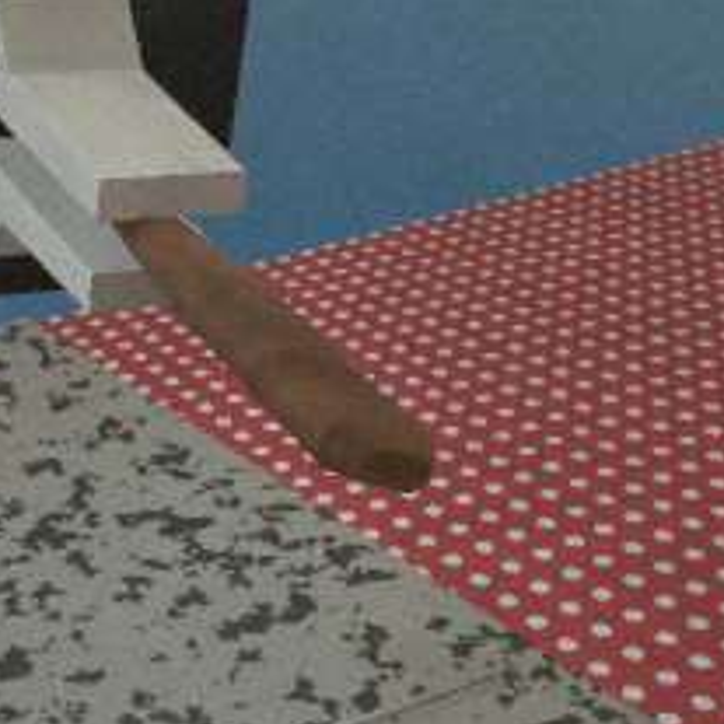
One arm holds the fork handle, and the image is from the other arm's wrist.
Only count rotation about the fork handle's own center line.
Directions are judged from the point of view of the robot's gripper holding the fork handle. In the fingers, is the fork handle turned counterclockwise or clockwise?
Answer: counterclockwise
